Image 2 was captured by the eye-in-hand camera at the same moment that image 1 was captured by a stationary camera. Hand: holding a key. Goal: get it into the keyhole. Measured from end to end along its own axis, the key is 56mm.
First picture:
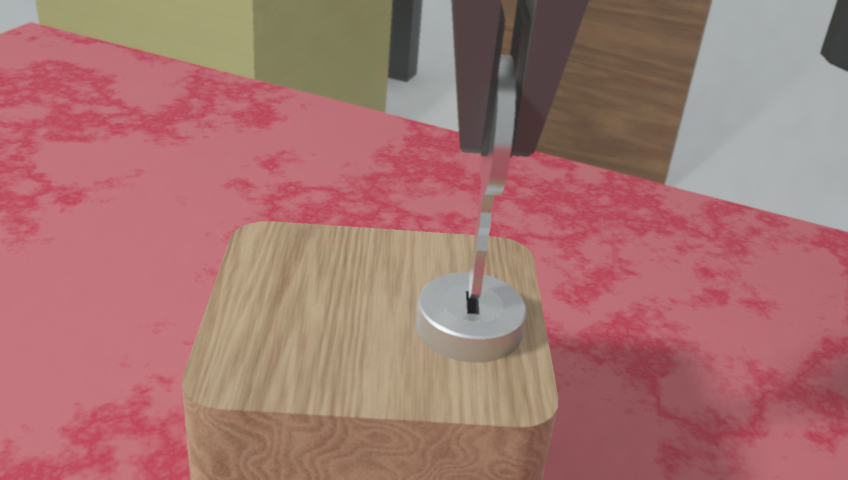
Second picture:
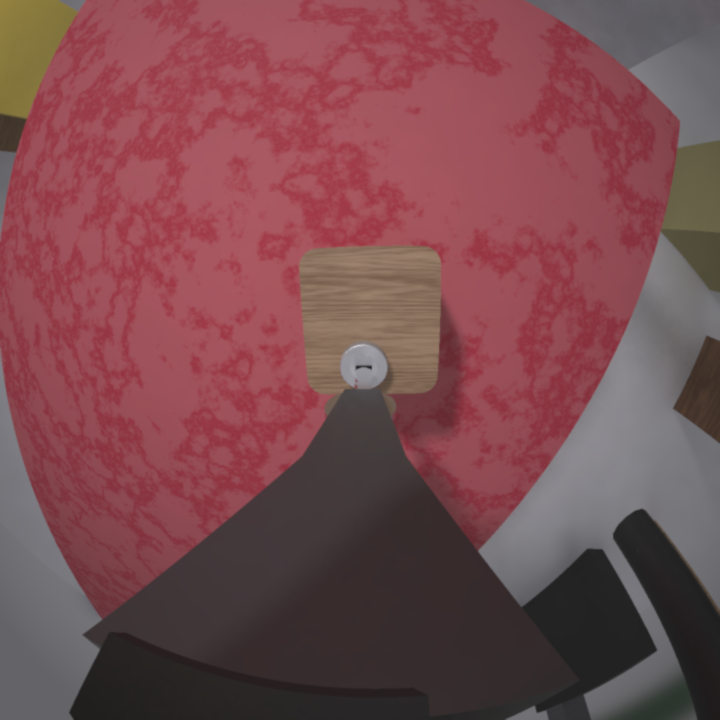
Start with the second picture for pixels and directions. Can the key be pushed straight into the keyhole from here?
Yes. It's lined up and straight, so guide it straight in.
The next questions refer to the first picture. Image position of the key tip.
[473, 295]
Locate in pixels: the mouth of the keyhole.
[472, 302]
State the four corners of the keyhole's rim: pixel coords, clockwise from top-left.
[465, 291], [478, 291], [479, 314], [466, 313]
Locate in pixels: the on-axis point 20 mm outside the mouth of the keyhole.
[482, 228]
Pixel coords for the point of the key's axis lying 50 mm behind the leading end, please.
[501, 91]
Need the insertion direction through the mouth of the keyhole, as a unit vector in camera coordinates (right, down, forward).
[-0.08, 0.84, 0.54]
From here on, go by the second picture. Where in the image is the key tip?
[363, 369]
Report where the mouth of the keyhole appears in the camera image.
[363, 368]
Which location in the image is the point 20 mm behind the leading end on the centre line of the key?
[362, 385]
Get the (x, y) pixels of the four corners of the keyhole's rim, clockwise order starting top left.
[355, 365], [372, 365], [372, 370], [355, 370]
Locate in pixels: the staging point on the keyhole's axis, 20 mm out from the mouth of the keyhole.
[362, 383]
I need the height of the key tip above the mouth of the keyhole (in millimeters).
2 mm
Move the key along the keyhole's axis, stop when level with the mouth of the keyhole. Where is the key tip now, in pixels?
[363, 368]
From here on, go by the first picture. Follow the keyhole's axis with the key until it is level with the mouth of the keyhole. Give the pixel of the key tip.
[472, 302]
